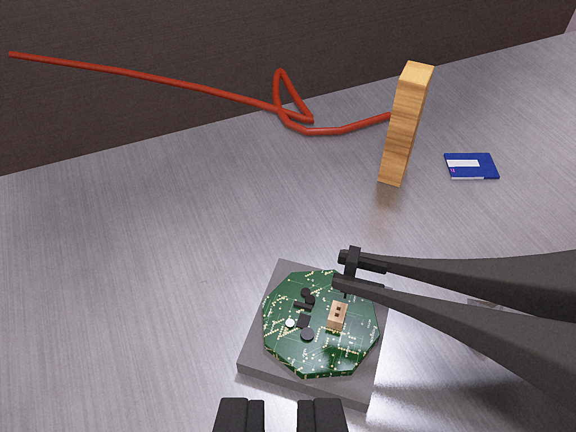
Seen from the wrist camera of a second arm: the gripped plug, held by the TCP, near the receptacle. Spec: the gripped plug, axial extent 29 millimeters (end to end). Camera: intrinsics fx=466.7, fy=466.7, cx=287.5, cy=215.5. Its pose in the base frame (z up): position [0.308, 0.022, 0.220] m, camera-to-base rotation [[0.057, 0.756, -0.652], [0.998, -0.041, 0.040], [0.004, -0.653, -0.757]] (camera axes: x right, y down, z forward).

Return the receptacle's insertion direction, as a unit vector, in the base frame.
[0.00, 0.00, -1.00]
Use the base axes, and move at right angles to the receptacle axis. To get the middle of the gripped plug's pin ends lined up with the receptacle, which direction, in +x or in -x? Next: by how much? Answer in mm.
-x, 3.5 mm
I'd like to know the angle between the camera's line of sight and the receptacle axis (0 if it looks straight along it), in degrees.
30 deg
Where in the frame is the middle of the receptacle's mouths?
(337, 311)
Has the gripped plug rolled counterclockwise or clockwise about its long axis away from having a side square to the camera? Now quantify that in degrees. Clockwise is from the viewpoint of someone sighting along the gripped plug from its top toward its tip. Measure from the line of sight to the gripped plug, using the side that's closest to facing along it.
Can't tell exactly from this view: somewhere between 10 deg clockwise and 17 deg counterclockwise. I'd look again from closer, or from another side.
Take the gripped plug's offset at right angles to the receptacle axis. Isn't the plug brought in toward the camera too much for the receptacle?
Yes
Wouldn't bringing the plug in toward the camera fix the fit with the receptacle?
No
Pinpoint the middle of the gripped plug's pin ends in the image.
(345, 294)
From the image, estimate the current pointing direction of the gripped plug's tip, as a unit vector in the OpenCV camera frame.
[-0.01, 0.65, 0.76]
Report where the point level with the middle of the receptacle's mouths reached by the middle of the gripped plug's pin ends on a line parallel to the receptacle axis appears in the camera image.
(341, 318)
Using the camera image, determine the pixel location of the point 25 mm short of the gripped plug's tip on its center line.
(352, 260)
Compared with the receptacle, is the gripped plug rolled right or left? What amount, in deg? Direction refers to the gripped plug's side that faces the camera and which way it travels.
Can't tell exactly from this view: probably between 10 deg left and 18 deg right. A closer look or another angle would help.
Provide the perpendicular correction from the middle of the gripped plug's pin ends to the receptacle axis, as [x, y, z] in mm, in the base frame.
[-3.5, -1.1, 0.0]
